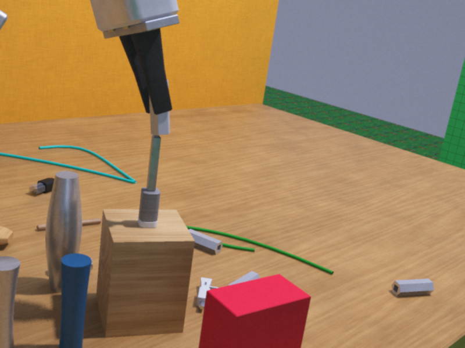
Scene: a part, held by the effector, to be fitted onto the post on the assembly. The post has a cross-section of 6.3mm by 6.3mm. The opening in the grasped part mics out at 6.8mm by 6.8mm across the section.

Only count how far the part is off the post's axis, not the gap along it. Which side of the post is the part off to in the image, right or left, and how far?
Right, 3.0 mm

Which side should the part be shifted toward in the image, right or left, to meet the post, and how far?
Left, 3.0 mm

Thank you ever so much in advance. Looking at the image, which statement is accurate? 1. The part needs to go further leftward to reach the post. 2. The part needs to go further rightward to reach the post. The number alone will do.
1

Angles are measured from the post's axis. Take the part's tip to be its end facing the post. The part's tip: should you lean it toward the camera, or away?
away

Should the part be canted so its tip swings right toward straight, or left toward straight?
Left

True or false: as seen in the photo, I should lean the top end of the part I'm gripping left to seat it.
False
